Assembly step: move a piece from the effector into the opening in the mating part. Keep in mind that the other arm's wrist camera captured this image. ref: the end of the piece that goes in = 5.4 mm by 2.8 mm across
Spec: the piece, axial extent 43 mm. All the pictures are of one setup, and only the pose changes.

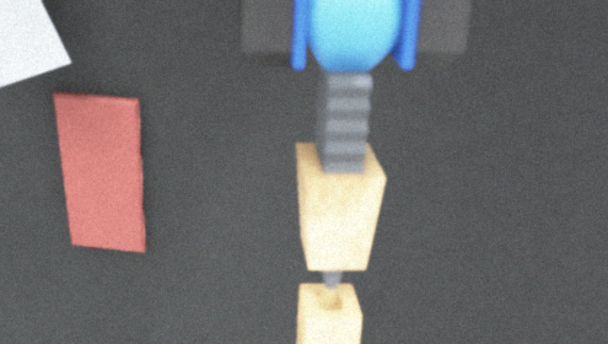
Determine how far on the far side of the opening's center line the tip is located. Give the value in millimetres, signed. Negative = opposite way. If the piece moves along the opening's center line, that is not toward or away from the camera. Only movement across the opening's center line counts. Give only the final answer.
0
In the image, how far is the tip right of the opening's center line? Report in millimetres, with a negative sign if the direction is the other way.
0
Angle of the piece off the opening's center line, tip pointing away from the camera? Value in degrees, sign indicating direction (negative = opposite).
0
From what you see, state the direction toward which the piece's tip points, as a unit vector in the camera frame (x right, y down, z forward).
[0.00, 0.89, 0.46]

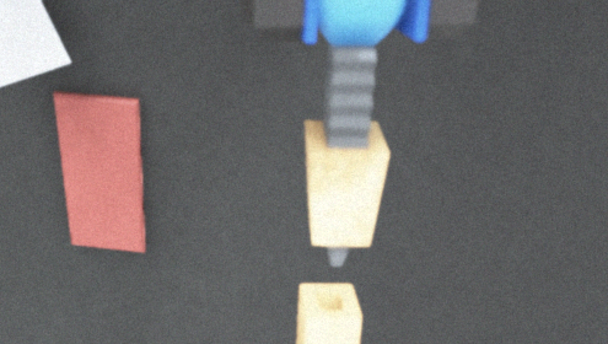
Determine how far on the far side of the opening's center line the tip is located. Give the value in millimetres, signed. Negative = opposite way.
2
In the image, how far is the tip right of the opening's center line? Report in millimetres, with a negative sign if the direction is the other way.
0
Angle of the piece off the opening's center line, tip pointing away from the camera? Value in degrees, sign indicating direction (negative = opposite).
0
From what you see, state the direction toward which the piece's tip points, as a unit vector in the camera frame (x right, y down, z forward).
[0.00, 0.89, 0.46]

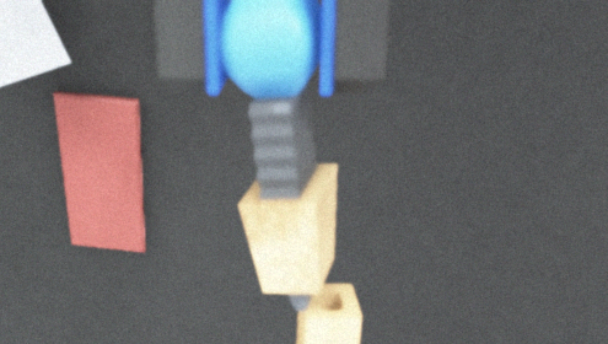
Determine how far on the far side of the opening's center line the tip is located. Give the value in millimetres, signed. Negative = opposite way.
-3
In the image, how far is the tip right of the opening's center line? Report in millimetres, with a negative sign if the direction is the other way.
-4
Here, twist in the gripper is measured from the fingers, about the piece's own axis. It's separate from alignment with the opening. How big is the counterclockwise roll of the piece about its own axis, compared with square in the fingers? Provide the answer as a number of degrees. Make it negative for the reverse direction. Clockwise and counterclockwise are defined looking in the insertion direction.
-9
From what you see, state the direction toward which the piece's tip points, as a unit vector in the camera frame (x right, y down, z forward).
[0.14, 0.88, 0.45]

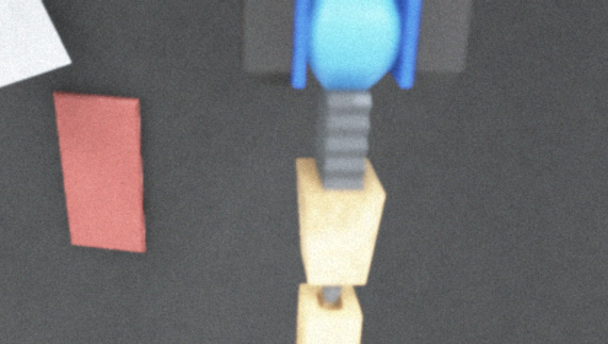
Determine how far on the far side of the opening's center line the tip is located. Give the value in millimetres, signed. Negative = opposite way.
0
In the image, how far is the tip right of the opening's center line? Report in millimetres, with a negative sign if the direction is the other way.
0
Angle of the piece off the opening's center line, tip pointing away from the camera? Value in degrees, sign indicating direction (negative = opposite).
0
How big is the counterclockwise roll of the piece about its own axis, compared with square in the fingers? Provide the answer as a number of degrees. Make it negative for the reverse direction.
0
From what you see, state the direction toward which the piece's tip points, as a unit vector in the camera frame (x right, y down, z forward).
[0.00, 0.89, 0.46]
